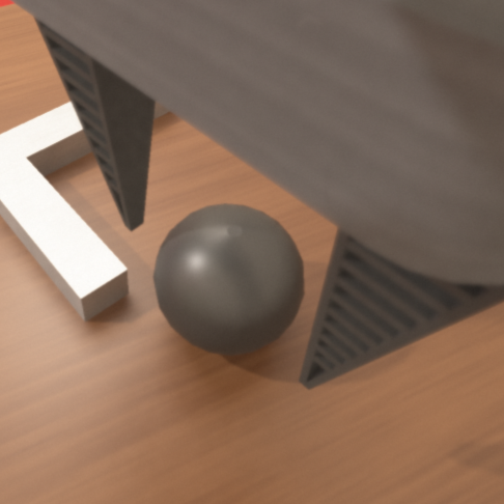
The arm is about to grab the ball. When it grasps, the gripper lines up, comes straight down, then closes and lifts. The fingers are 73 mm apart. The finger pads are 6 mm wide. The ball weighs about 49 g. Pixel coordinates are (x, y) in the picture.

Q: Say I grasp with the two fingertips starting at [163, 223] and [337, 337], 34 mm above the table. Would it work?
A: Yes
